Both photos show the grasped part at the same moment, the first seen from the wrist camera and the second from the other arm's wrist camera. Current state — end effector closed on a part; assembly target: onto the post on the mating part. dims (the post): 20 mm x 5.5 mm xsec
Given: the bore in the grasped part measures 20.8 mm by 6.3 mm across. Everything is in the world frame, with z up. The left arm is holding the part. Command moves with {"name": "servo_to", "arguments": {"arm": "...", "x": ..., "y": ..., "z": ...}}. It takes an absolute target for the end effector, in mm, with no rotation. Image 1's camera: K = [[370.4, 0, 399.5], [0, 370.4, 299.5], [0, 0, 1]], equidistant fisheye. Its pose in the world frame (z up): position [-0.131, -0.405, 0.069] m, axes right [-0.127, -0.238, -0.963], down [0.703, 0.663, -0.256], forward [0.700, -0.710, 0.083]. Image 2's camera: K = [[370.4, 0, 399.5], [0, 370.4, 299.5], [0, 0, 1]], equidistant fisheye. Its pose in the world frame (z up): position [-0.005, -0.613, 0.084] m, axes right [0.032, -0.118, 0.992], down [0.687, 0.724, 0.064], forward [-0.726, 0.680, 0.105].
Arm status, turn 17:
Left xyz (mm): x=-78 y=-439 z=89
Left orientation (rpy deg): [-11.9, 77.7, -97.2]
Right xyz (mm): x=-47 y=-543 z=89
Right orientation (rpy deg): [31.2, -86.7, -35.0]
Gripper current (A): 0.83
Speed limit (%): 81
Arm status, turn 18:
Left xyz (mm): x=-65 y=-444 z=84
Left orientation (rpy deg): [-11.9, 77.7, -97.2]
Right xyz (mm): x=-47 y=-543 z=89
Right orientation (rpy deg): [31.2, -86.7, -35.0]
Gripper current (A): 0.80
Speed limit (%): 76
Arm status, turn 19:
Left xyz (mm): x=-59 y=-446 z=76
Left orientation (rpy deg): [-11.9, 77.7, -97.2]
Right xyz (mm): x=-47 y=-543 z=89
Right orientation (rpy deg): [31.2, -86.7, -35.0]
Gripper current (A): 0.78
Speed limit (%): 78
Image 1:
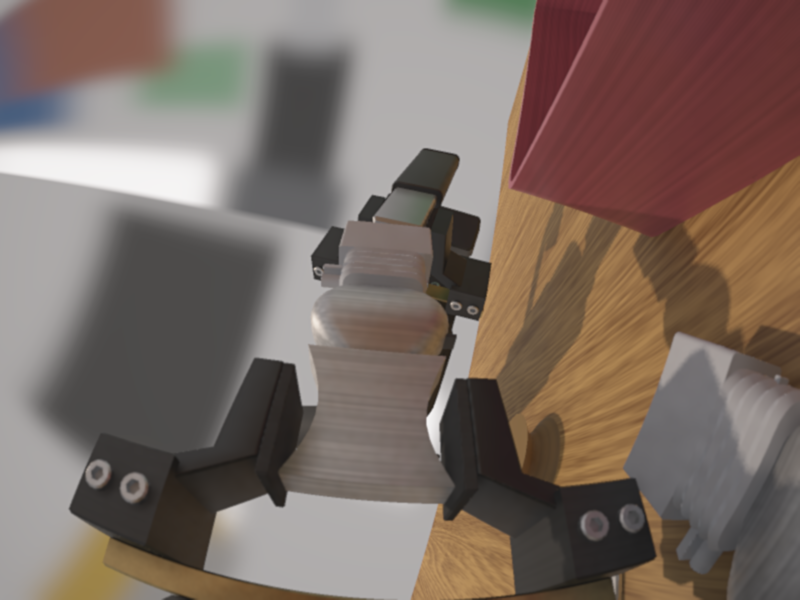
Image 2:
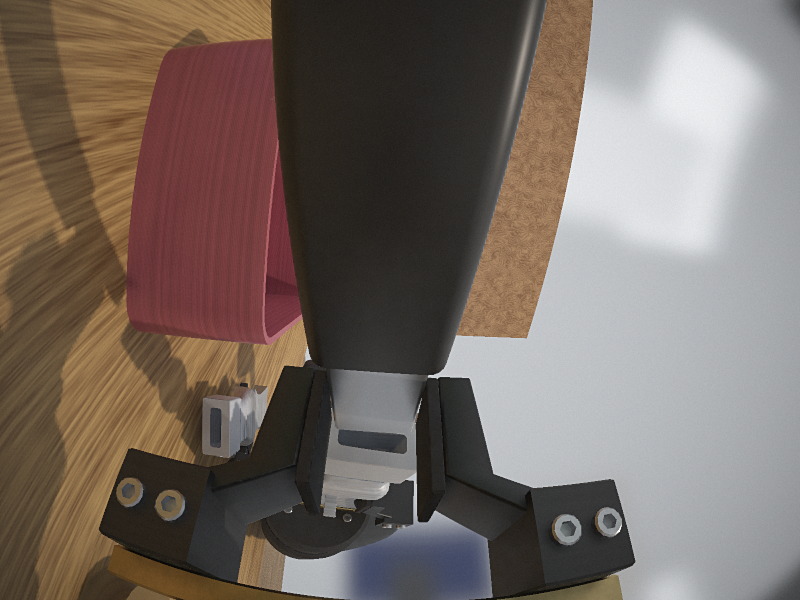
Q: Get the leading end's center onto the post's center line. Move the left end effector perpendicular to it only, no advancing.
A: {"name": "servo_to", "arguments": {"arm": "left", "x": -59, "y": -446, "z": 76}}
